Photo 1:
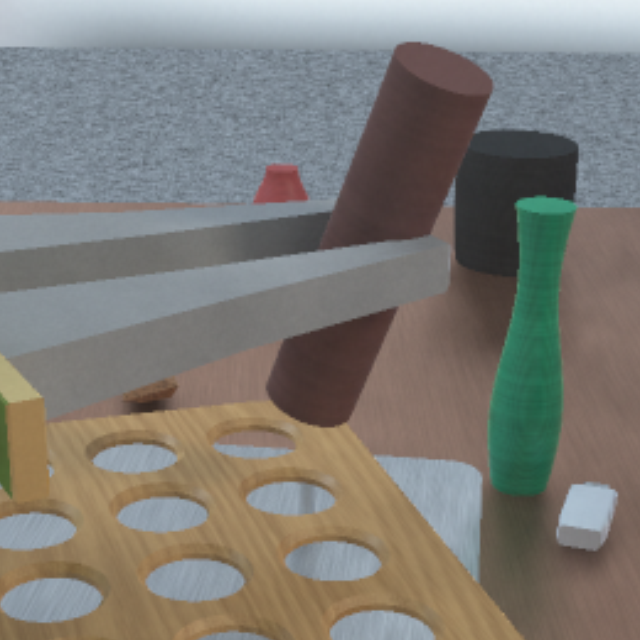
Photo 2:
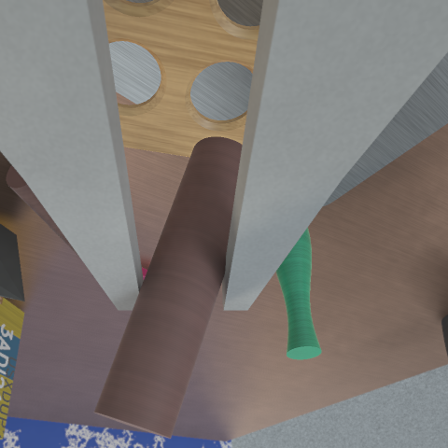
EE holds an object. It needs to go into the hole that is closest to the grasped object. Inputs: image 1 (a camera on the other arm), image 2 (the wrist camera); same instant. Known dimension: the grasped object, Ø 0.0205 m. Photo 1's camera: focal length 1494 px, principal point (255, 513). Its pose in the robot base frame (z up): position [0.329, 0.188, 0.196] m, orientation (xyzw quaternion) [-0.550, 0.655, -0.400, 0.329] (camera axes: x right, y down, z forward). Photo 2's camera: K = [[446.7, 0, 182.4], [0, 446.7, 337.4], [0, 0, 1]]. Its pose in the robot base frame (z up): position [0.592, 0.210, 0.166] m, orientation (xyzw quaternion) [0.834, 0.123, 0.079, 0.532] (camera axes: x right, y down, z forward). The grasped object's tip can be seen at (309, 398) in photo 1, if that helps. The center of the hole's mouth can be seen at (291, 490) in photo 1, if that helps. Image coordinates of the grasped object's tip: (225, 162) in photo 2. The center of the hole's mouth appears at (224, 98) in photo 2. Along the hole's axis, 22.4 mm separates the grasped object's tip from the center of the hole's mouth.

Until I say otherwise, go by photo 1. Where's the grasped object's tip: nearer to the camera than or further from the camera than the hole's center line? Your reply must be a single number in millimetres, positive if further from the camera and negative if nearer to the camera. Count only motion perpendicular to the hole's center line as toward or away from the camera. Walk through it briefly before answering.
Photo 1: tip at (309, 398), hole at (291, 490)
Photo 2: tip at (225, 162), hole at (224, 98)
Let g be the gap along the axis, d the offset away from photo 1's camera, and s the offset to the right in photo 1
s ≈ 3.7 mm
In photo 1 it looks 20.8 mm out along the axis: 0.89 g + 0.45 d = 20.8
In photo 2 it looks -0.8 mm across the axis (right is positive): 0.8 d - 0.6 s = -0.8
Solving: g = 22.5 mm, d = 1.8 mm
So: 1.8
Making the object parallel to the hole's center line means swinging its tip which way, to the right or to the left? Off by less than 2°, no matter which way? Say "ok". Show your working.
Tip at (309, 398)
50 mm back along its center line: (387, 207)
If it were straight, that would be at (315, 177)
The difference has a component of 71.8 px to the right
At about 4.83 px/mm, that's 71.8 / 4.83 = 14.9 mm
Its rear end leans asin(14.9 / 50) = 17° that way, so its tip points to the left
So: Right
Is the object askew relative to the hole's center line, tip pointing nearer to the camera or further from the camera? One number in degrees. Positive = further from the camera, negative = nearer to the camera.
12
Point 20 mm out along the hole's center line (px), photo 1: (292, 410)
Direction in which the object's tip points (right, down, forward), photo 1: [-0.30, 0.73, 0.61]
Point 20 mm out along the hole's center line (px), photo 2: (226, 144)
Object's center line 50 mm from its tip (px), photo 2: (171, 314)
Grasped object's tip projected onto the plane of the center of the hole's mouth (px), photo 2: (222, 109)
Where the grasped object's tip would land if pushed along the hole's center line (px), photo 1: (307, 487)
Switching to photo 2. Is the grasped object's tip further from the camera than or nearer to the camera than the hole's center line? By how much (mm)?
Further, 4.1 mm
